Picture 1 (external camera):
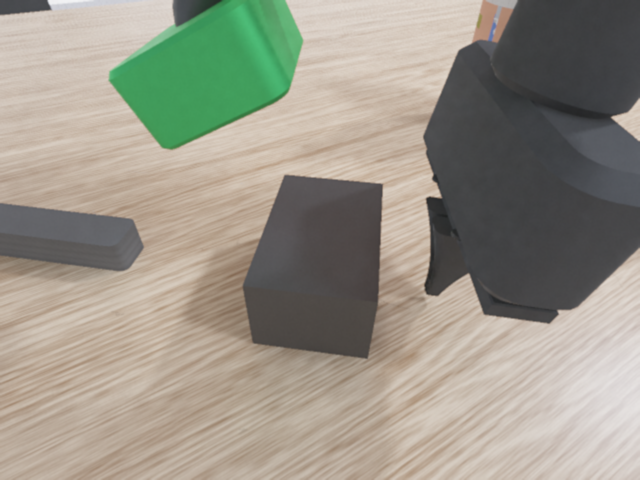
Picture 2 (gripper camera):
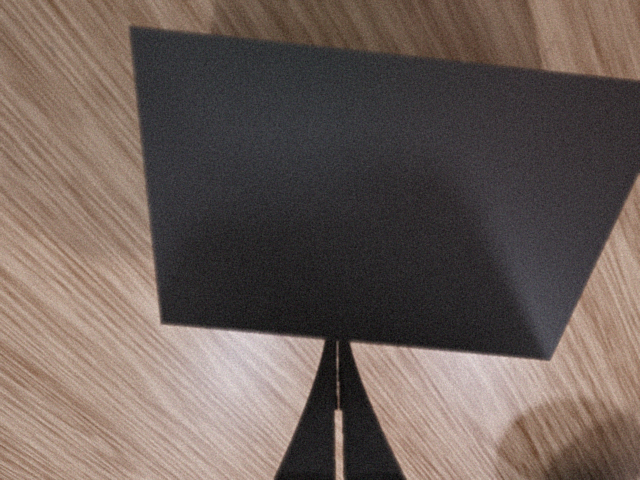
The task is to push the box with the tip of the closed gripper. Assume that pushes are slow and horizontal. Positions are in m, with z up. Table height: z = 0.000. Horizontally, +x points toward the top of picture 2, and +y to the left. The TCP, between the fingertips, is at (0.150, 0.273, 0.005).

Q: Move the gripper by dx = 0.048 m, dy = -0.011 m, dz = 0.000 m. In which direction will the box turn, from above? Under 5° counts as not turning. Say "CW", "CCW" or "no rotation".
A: CCW
